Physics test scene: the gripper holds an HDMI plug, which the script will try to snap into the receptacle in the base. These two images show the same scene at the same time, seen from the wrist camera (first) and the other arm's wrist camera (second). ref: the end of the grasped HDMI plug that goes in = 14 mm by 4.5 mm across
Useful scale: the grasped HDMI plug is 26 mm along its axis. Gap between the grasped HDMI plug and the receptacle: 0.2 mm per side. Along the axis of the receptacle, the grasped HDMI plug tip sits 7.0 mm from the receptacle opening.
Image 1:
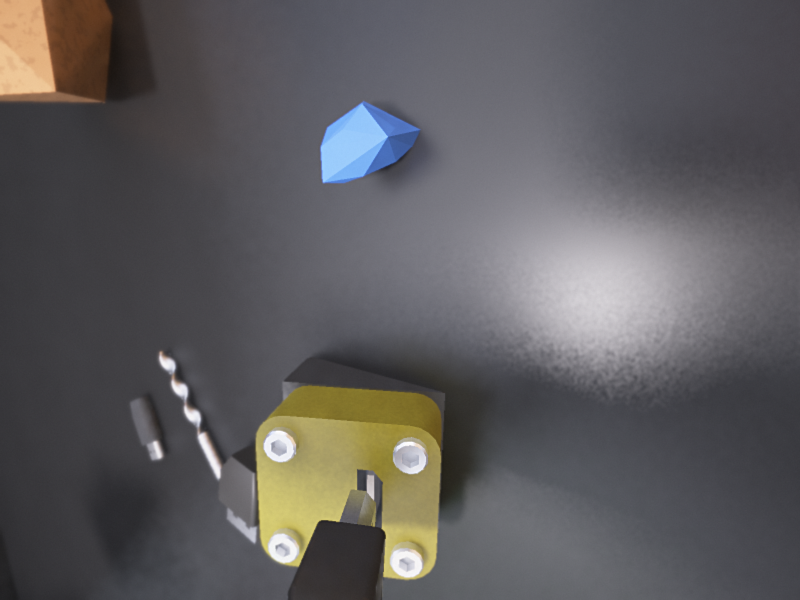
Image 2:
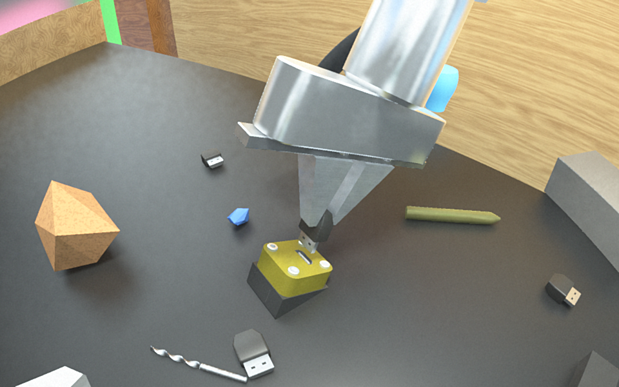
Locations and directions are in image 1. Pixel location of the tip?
x=362, y=525
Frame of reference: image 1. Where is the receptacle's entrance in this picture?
x=369, y=504
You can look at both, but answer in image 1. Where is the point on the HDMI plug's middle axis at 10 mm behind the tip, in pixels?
x=348, y=576
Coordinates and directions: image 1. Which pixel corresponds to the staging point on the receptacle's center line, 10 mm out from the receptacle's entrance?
x=358, y=545
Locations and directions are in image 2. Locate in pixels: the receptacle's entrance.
x=304, y=256
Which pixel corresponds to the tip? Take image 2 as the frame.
x=307, y=246
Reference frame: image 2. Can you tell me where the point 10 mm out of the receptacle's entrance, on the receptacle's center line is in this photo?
x=310, y=243
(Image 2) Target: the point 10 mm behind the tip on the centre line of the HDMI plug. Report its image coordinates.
x=312, y=232
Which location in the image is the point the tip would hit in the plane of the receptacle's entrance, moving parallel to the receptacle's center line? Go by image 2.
x=303, y=255
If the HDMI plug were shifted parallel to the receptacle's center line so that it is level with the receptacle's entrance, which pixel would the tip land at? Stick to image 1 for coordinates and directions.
x=370, y=497
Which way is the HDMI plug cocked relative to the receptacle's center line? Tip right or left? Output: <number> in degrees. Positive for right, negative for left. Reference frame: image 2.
0
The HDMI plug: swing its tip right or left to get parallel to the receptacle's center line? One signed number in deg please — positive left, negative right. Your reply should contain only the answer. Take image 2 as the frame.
0
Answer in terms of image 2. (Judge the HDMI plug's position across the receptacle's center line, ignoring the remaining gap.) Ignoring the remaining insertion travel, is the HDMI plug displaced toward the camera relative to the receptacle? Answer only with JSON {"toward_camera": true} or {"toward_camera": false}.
{"toward_camera": false}
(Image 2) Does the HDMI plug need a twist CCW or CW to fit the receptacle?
It needs a 2° twist CCW.
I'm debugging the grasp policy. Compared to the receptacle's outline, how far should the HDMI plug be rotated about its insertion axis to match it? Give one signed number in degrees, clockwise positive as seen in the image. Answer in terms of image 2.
-2°
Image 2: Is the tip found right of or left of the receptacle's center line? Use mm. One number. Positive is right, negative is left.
-1
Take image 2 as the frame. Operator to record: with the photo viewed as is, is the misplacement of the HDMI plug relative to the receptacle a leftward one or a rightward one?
Leftward
